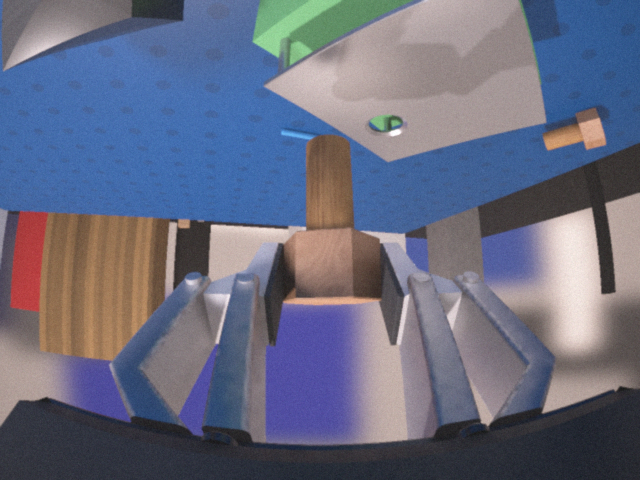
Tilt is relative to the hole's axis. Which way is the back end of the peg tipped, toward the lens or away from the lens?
Toward the lens
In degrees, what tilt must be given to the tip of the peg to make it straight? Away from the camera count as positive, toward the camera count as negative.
-4°
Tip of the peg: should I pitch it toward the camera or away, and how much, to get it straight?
Toward, 4°
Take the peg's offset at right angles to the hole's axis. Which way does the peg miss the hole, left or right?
left
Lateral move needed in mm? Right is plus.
26 mm
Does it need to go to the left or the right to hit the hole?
right
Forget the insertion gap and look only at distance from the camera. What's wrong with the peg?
Too close to the camera.
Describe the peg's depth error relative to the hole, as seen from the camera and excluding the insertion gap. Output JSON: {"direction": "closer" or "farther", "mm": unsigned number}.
{"direction": "closer", "mm": 29}
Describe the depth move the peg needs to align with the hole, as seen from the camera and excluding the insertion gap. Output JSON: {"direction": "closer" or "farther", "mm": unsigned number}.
{"direction": "farther", "mm": 29}
